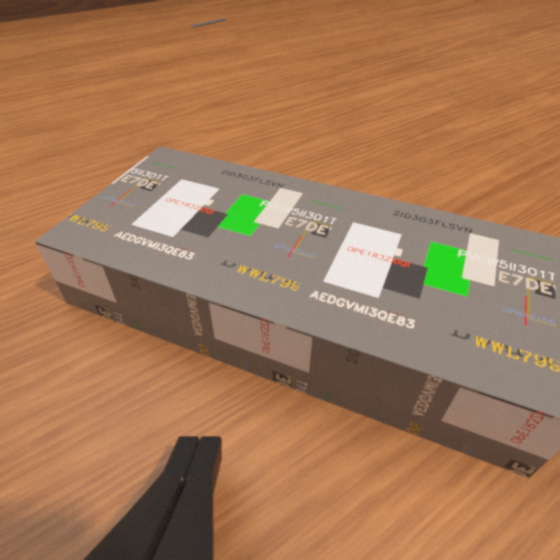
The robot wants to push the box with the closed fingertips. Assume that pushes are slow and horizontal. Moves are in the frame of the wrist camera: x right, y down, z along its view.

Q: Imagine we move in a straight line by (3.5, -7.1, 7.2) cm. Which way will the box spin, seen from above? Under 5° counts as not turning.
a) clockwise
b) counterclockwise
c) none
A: a
